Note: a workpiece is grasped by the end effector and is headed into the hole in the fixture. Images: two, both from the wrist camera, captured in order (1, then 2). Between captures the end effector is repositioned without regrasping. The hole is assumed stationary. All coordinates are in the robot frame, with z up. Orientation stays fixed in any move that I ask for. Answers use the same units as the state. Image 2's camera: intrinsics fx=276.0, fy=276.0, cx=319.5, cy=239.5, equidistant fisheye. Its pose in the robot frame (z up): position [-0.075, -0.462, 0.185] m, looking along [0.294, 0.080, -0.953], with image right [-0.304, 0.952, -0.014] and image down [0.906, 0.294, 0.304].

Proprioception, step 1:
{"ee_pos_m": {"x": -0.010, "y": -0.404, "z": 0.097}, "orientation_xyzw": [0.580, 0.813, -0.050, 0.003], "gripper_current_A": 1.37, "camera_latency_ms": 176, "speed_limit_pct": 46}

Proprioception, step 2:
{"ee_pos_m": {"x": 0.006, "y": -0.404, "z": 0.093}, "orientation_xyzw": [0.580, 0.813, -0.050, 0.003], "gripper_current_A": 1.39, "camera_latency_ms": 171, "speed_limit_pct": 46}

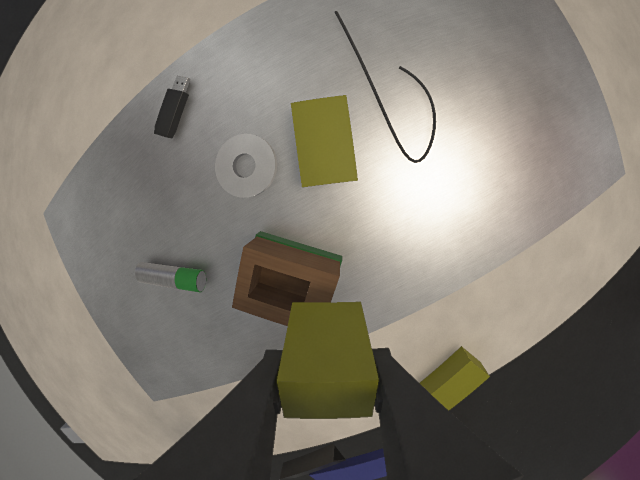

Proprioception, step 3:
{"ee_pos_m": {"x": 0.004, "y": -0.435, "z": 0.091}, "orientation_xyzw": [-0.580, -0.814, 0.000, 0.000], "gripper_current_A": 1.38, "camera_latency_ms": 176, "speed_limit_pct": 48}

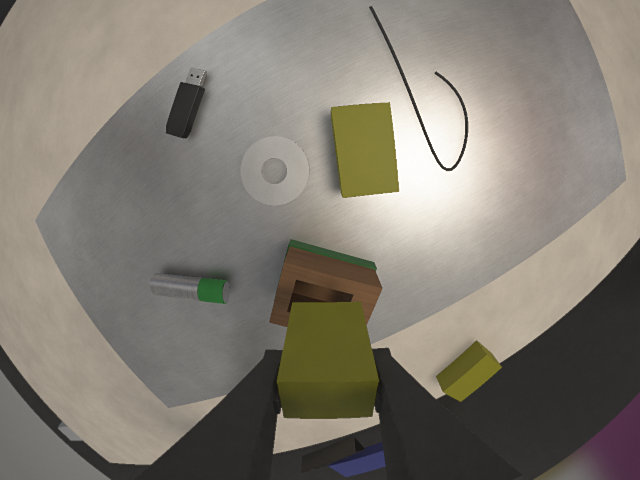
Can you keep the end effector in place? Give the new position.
{"x": 0.004, "y": -0.435, "z": 0.091}
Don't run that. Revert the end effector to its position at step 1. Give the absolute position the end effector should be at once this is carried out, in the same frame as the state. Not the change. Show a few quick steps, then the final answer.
Now at {"x": 0.004, "y": -0.435, "z": 0.091}
Move by {"x": -0.014, "y": 0.031, "z": 0.006}
x: 0.004 - 0.014 = -0.010
y: -0.435 + 0.031 = -0.404
z: 0.091 + 0.006 = 0.097
Answer: {"x": -0.010, "y": -0.404, "z": 0.097}
